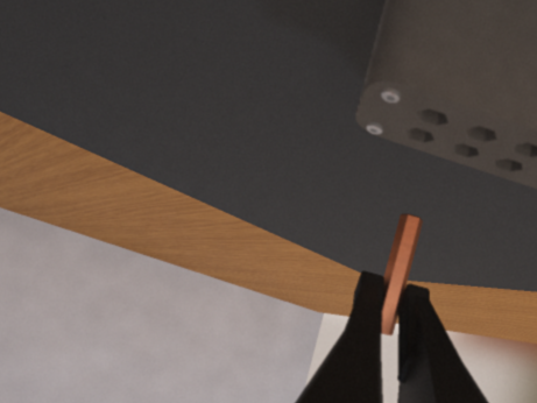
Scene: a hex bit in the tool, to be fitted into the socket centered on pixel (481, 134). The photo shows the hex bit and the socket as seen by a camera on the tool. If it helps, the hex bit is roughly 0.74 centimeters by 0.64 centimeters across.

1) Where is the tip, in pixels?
(412, 216)
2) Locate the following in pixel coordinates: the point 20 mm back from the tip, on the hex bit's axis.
(395, 279)
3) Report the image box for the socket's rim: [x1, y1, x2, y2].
[466, 126, 496, 141]
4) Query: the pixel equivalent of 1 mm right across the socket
4.3
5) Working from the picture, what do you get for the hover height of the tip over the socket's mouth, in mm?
10
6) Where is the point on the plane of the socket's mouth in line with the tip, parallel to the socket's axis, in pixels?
(419, 186)
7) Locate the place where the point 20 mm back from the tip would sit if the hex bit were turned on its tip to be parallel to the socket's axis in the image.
(396, 279)
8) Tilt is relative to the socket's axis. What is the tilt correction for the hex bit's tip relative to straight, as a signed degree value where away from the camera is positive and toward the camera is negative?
+6°
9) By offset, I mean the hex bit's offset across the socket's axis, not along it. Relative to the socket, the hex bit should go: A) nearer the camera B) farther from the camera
A
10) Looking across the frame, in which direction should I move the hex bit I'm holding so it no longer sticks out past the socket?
To the right.
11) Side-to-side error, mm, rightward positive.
-13 mm
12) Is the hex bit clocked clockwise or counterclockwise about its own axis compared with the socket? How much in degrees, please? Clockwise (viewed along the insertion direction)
1° counterclockwise
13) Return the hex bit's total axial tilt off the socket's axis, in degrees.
6
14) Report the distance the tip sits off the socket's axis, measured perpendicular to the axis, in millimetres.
45
